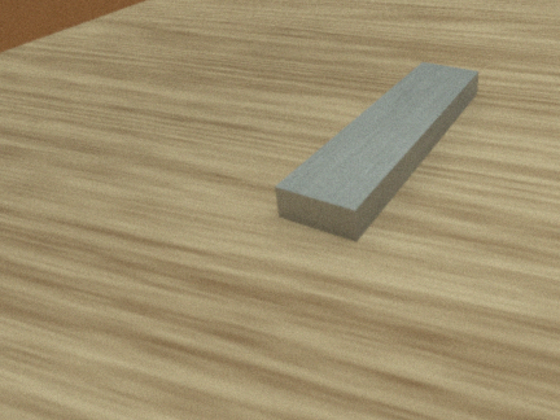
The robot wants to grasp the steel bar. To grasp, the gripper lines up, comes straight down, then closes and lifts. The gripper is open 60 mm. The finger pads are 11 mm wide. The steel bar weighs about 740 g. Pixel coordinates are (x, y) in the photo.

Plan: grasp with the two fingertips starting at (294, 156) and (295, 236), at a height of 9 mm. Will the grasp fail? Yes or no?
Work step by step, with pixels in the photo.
Way in: clear.
The fingers overlap it by 6 mm from their tips.
They meet a corner or a slope.
That's too steep for friction to hold.
Answer: Yes
